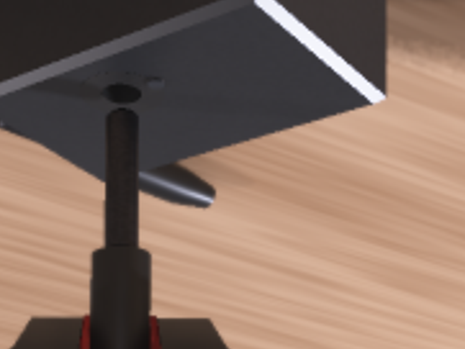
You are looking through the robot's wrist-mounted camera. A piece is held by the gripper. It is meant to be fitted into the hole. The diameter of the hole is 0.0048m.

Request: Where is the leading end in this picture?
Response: [122, 112]
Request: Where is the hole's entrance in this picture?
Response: [121, 93]
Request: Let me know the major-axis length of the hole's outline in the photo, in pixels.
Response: 40
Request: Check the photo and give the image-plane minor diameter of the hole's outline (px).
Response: 20
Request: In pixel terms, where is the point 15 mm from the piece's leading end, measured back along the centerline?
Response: [121, 230]
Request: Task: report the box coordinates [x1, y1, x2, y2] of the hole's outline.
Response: [101, 83, 141, 103]
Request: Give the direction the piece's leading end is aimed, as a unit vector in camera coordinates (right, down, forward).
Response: [0.02, -0.97, 0.26]
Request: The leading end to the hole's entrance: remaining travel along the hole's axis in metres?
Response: 0.002 m
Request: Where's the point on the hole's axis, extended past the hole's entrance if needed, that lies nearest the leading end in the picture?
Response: [120, 108]
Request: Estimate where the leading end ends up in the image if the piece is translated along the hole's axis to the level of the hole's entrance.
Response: [123, 97]
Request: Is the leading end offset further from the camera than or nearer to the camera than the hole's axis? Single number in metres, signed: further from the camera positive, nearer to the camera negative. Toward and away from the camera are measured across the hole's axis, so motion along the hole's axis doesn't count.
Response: 0.001
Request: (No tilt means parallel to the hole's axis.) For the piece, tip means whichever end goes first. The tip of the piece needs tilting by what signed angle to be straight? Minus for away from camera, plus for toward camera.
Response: -5°
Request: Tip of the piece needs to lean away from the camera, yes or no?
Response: Yes
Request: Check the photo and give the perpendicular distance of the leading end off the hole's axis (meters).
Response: 0.001
